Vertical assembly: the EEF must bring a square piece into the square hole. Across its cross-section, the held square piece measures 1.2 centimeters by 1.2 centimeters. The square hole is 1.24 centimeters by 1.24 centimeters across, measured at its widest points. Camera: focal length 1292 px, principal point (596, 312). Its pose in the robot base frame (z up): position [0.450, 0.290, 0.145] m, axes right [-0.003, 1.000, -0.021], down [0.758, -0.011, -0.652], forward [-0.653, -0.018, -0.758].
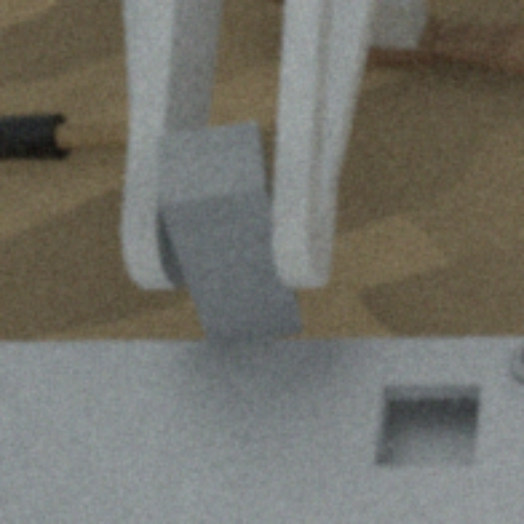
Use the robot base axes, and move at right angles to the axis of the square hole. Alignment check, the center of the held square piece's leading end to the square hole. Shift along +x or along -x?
+x
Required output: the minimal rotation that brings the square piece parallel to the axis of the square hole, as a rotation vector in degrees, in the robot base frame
[1, 0, 0]
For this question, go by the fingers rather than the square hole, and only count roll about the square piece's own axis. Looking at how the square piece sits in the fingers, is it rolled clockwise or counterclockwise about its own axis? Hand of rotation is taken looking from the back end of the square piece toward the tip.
counterclockwise
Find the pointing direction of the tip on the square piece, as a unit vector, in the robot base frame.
[0.00, -0.02, -1.00]
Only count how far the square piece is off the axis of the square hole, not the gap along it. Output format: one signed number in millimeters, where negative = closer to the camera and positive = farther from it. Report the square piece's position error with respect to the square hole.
27
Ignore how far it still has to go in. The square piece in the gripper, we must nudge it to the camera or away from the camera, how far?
To the camera, 27 mm.
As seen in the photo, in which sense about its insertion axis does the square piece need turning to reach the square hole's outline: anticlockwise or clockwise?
clockwise
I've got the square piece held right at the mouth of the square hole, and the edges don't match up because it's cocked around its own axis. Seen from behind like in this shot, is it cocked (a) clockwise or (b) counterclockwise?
b
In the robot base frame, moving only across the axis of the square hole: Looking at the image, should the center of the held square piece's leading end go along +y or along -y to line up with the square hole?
+y
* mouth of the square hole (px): (428, 424)
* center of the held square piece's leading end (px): (254, 307)
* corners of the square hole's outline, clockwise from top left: (384, 385), (481, 384), (475, 466), (372, 467)
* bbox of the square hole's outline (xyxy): [372, 384, 481, 467]
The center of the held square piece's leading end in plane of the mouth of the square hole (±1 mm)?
yes
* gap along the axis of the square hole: 0 mm
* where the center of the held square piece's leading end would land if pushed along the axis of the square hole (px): (254, 309)
